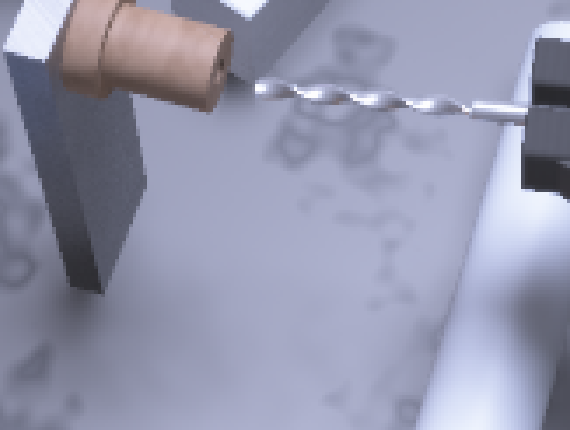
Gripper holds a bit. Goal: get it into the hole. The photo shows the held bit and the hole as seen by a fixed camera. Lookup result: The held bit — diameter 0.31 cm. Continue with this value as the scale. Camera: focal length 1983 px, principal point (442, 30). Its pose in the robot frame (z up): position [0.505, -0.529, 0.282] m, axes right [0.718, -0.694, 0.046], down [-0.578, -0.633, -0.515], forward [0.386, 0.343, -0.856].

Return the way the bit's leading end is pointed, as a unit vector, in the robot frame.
[-0.62, 0.78, -0.08]
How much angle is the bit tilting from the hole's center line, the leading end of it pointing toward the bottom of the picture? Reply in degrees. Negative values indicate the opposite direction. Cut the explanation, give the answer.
9
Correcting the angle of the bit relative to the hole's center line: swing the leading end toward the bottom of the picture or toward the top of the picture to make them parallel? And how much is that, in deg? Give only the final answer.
up, 9 degrees
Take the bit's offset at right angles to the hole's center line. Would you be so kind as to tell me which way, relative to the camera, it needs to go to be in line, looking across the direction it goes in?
Toward the camera
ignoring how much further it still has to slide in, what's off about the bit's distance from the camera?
it's too far
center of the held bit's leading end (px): (256, 87)
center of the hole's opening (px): (219, 71)
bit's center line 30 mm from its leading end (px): (467, 108)
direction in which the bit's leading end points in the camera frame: [-0.99, -0.10, 0.10]
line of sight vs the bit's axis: 79 degrees
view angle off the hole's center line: 79 degrees
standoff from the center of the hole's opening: 4 mm
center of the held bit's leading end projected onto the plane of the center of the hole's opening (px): (229, 80)
